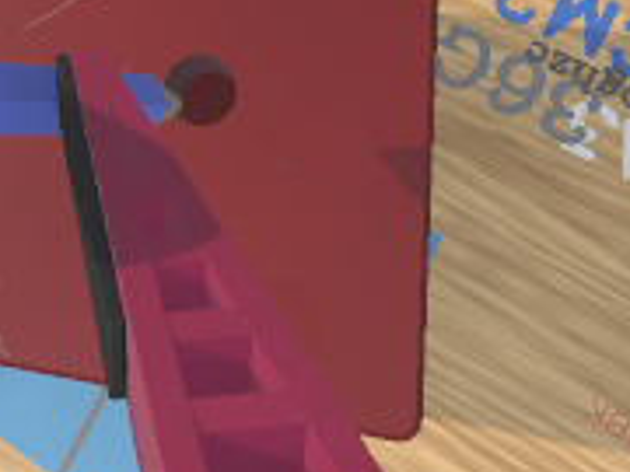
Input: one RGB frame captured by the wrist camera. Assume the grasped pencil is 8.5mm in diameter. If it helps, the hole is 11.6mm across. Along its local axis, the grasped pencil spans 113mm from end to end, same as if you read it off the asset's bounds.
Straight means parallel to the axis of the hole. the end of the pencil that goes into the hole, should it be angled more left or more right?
left
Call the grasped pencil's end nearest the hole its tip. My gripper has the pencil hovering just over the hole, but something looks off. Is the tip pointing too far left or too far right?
Too far right.
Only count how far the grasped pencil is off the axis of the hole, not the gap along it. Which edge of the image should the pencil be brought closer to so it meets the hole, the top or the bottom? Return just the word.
top
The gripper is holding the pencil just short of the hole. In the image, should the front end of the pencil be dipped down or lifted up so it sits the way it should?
down
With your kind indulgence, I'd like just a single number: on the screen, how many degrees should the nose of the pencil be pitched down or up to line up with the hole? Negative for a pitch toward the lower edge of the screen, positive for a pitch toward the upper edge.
-2°
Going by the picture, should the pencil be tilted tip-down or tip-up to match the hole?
tip-down
